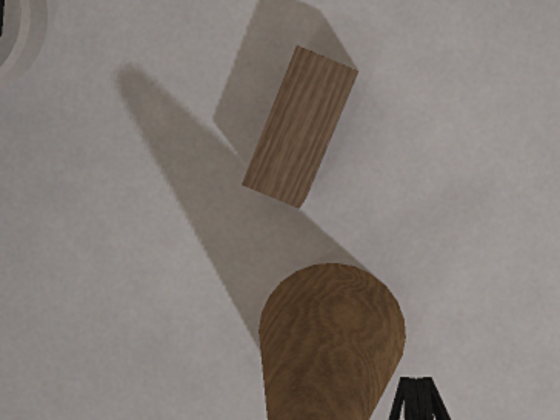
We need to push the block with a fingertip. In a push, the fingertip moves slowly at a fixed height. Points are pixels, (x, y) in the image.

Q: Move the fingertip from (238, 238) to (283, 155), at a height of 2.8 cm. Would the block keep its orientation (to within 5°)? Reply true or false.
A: true
